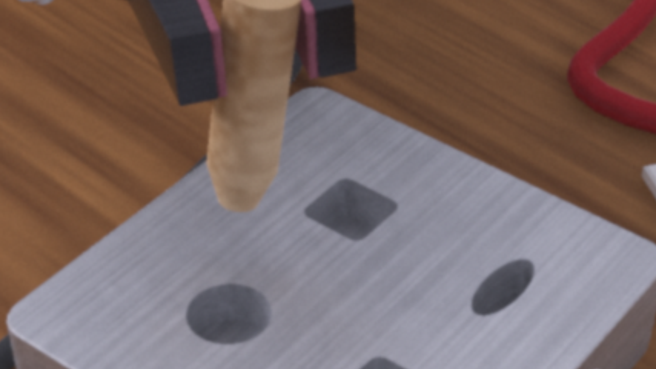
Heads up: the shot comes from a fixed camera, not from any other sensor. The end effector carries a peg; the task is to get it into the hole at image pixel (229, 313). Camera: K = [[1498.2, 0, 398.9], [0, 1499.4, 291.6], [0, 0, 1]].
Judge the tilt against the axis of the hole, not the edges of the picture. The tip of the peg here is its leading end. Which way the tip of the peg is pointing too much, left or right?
It points too much to the left.

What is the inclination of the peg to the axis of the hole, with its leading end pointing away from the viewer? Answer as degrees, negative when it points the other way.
-6

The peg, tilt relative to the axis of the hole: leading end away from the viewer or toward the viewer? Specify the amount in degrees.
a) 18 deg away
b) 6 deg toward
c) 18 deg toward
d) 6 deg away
b

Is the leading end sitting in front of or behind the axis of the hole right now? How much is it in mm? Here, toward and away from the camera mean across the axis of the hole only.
behind, 15.4 mm
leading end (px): [238, 200]
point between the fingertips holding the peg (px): [266, 55]
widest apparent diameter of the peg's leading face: 40 px
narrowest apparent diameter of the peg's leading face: 22 px
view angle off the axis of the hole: 45 deg
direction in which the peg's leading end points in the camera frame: [-0.16, 0.79, 0.59]

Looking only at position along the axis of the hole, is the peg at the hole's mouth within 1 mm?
no
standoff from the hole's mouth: 9.2 mm
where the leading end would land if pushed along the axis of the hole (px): [240, 244]
